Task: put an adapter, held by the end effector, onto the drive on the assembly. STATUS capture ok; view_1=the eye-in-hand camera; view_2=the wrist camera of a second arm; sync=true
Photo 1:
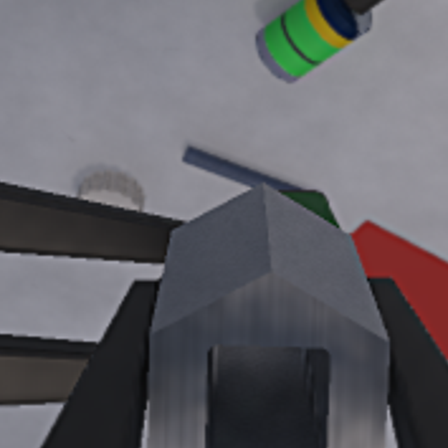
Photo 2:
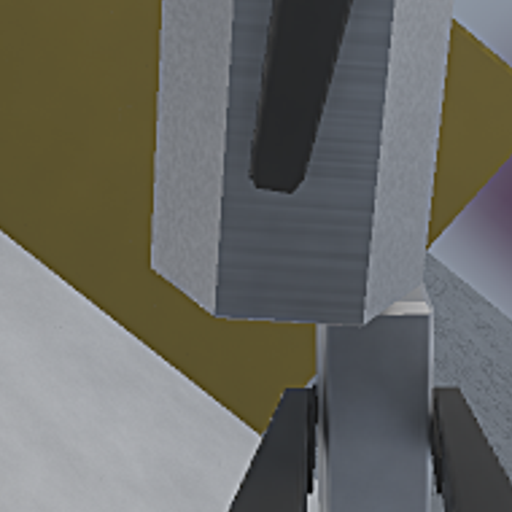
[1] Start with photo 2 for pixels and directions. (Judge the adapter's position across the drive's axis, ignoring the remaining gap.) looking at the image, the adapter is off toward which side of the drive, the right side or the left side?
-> the left side
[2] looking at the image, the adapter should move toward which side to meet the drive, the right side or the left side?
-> the right side
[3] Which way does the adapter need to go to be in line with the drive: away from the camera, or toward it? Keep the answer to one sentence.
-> It needs to go away from the camera.
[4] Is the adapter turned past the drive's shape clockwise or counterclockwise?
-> clockwise
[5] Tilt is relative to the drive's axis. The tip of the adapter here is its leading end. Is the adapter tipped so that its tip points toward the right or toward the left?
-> Its tip points toward the left.
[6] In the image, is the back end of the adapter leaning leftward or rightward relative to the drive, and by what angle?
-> Rightward, 5°
